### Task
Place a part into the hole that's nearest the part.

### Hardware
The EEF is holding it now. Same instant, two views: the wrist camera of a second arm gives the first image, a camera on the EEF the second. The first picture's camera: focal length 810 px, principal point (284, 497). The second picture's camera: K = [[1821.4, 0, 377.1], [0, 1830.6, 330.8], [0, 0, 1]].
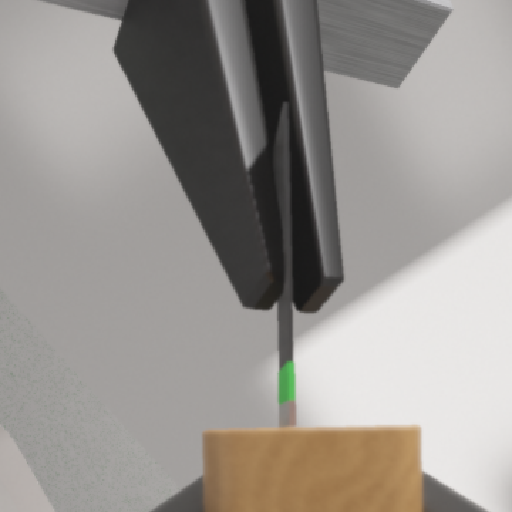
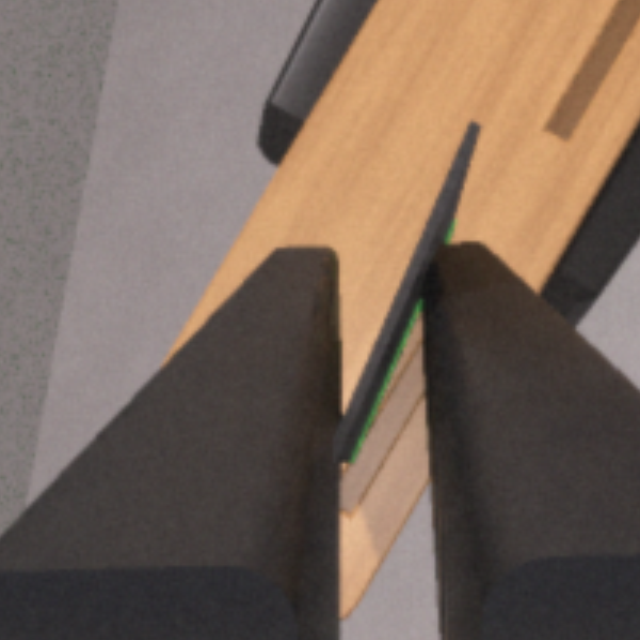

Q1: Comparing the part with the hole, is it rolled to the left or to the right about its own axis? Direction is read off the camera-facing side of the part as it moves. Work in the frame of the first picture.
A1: Right
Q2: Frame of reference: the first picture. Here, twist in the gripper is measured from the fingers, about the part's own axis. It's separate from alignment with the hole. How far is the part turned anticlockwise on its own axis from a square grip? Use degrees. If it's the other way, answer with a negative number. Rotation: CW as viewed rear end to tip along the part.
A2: -25
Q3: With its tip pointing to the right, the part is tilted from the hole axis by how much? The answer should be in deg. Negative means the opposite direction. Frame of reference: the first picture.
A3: 0
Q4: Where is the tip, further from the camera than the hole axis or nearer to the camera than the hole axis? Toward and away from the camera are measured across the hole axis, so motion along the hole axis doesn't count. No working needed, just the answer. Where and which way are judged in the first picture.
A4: Nearer
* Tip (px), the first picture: (287, 427)
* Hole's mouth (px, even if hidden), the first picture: (273, 432)
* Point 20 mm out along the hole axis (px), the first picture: (270, 315)
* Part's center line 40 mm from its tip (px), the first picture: (281, 184)
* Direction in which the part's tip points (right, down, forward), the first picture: [0.02, 1.00, 0.07]
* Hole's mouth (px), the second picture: (404, 396)
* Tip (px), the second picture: (397, 347)
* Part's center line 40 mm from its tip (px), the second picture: (402, 305)
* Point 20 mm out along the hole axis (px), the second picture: (407, 386)
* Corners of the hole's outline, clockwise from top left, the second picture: (458, 279), (480, 292), (350, 515), (328, 502)
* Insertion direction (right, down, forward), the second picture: [0.00, 0.07, 1.00]
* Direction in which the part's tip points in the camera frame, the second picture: [0.00, 0.07, 1.00]
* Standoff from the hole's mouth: 0.8 mm
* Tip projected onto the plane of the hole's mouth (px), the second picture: (397, 347)
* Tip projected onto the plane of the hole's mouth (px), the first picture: (287, 432)
